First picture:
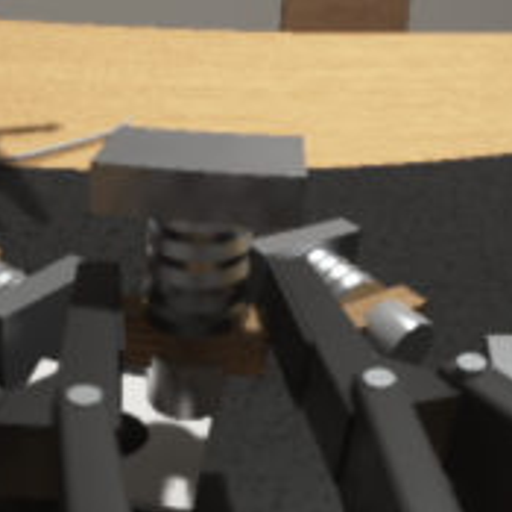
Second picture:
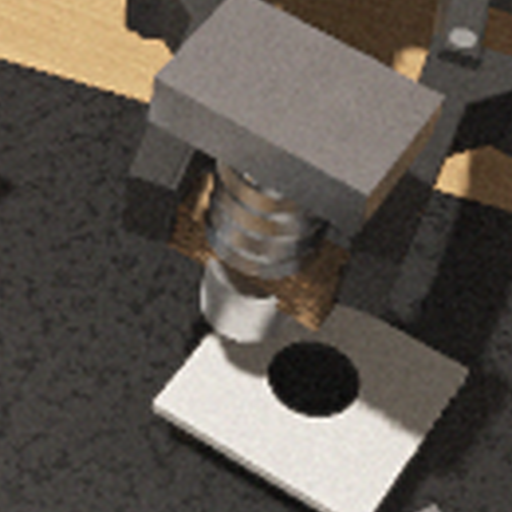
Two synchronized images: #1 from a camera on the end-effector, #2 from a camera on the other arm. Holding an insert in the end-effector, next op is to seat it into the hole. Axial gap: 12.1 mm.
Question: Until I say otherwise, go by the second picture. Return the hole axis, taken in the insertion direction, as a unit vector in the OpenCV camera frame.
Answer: [-0.06, 0.58, 0.81]
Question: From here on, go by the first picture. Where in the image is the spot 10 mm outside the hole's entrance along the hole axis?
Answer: (111, 399)
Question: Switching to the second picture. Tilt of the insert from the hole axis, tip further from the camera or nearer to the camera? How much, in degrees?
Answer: further, 2.5°
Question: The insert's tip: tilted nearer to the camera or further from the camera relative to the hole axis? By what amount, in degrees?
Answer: further, 2.5°
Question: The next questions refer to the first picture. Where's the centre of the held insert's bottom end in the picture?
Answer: (186, 398)
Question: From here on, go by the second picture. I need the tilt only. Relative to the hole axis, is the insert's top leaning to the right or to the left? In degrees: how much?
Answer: right, 0.7°
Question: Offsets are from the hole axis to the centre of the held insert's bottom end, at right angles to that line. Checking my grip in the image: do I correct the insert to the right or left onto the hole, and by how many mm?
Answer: Right, 15 mm
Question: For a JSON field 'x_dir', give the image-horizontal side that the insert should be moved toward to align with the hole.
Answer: right
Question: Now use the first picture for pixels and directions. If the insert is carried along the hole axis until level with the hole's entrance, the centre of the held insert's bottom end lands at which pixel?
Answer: (181, 438)
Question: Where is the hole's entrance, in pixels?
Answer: (109, 432)
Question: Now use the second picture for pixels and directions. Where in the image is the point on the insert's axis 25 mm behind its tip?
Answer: (267, 218)
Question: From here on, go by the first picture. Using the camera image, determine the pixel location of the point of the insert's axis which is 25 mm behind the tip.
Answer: (194, 300)
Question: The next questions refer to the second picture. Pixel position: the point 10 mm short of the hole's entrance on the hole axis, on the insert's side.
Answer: (323, 347)
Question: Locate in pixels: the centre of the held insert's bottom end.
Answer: (246, 304)
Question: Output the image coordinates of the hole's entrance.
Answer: (313, 379)
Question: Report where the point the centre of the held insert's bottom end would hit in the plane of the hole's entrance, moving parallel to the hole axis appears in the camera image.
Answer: (237, 343)
